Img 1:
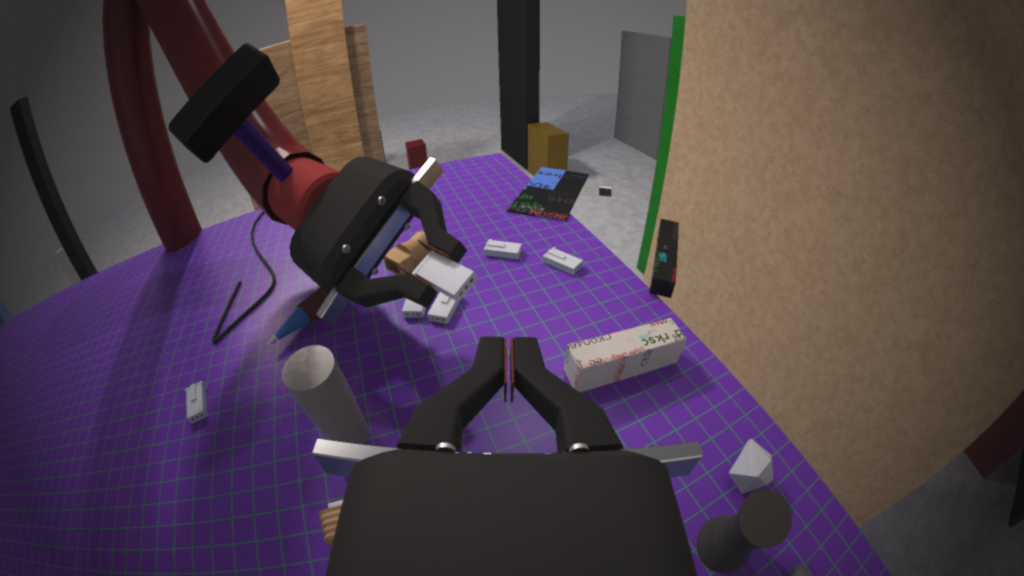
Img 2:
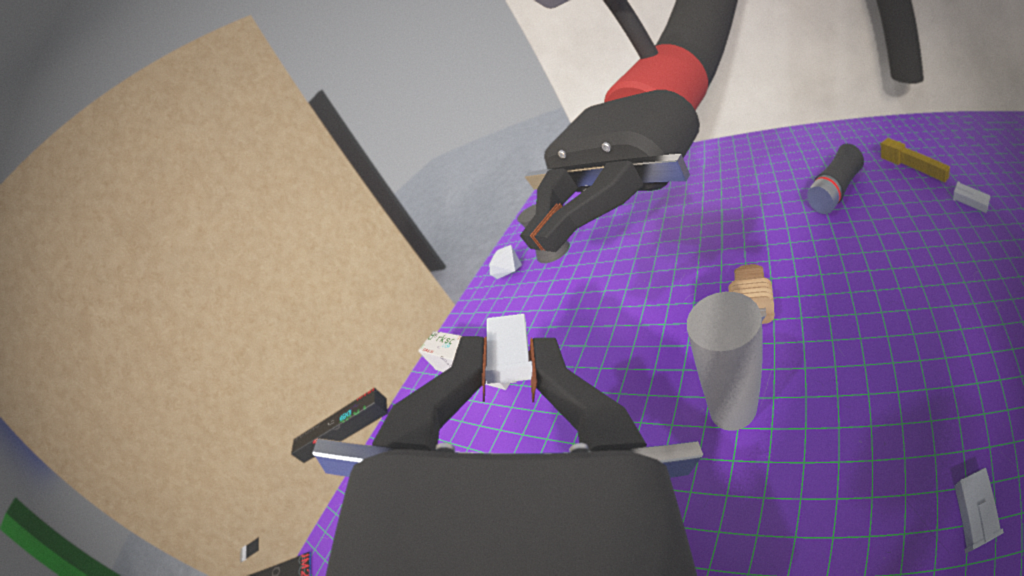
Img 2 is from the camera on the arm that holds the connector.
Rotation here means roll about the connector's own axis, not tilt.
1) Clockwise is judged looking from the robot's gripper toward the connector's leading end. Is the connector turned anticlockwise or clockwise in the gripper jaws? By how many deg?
anticlockwise, 10°

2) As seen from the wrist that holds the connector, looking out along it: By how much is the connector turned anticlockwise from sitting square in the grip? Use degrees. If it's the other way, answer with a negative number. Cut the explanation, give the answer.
+10

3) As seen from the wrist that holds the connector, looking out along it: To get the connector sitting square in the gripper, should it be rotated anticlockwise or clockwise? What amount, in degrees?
clockwise, 10°
